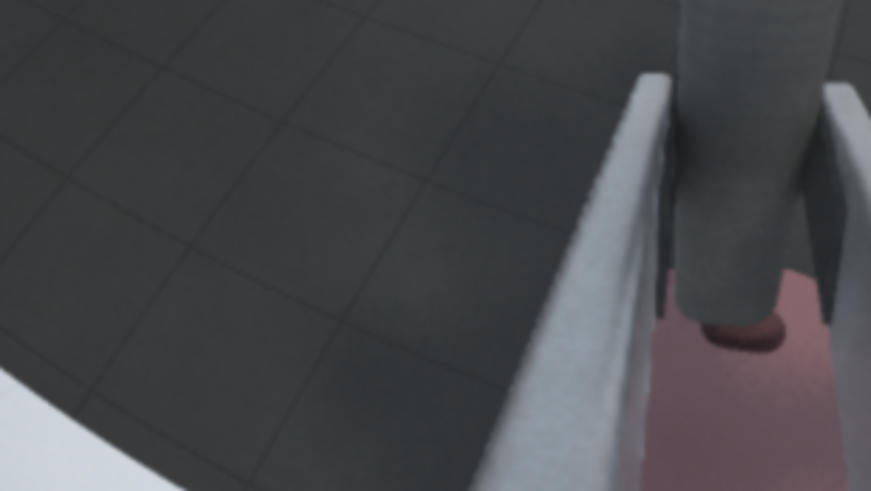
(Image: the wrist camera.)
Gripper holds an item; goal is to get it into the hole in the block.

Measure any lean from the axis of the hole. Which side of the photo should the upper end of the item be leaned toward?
The right.
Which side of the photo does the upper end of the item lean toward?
The left.
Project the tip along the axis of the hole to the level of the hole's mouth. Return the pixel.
(703, 371)
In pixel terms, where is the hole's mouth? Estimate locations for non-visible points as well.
(743, 327)
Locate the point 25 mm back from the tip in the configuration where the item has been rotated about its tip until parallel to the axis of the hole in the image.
(747, 223)
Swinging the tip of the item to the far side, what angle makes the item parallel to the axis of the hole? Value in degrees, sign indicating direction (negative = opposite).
-5
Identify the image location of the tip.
(726, 295)
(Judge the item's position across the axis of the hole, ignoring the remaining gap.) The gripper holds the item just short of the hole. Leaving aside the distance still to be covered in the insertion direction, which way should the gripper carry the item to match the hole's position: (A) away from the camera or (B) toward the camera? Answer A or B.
A
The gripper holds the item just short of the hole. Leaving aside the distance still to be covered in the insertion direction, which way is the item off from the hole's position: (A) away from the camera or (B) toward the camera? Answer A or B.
B
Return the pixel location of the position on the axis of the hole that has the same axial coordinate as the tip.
(771, 247)
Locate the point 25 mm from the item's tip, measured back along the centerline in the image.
(734, 229)
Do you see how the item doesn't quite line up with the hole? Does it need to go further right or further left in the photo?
It needs to go further right.
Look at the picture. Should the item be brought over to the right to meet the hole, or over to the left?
right
